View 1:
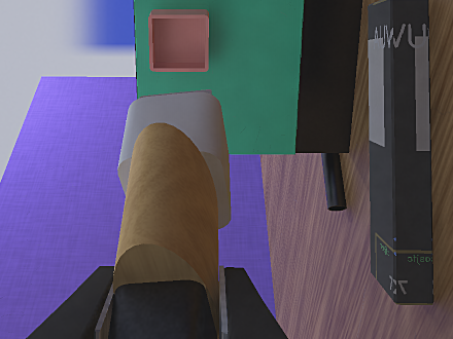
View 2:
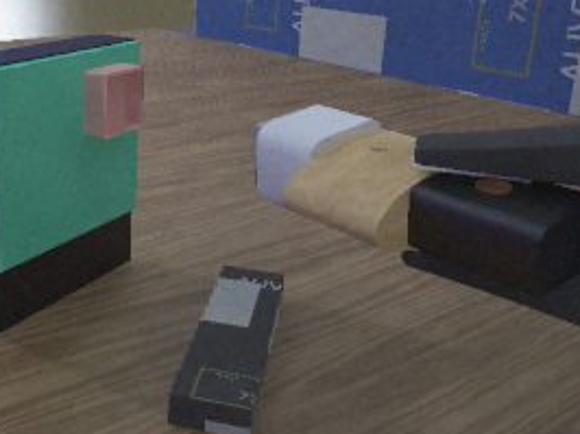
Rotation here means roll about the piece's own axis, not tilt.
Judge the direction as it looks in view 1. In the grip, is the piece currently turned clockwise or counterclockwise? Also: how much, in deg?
Counterclockwise, 8 degrees
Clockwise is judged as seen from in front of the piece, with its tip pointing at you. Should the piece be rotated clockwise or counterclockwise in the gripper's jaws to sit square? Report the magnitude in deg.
Counterclockwise, 8 degrees
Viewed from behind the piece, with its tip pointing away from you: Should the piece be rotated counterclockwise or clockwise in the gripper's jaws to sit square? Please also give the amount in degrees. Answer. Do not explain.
Clockwise, 8 degrees
